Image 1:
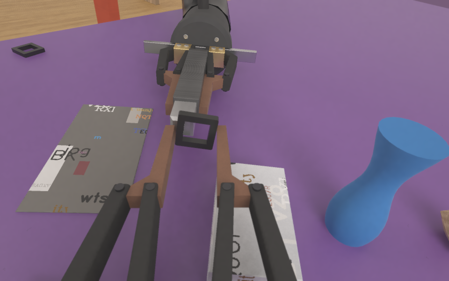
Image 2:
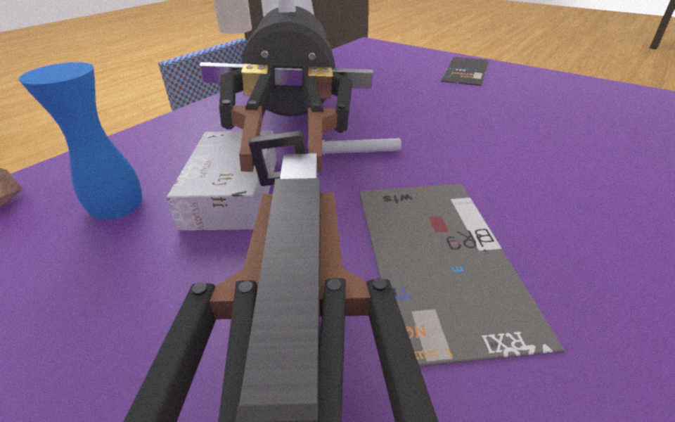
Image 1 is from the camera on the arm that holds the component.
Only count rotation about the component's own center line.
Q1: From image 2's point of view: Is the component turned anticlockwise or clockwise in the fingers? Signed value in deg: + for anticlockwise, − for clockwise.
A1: 10
